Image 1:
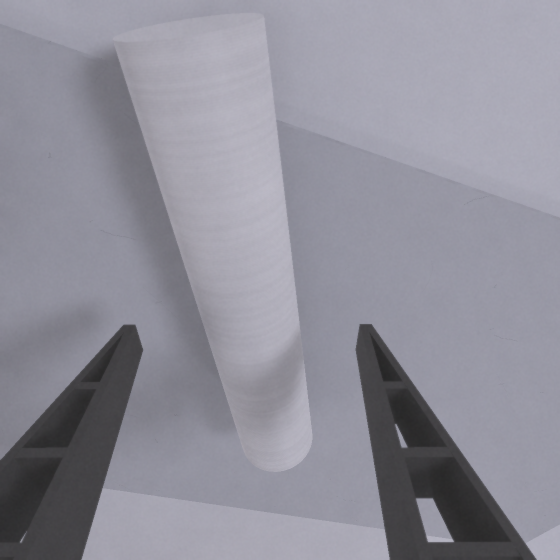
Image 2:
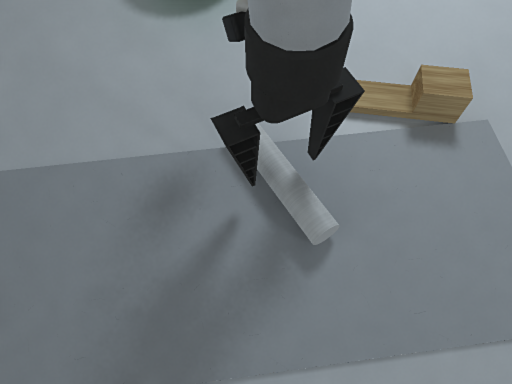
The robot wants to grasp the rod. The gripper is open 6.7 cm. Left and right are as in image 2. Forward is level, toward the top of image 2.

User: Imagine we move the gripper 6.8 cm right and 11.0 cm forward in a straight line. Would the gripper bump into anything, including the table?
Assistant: Yes.
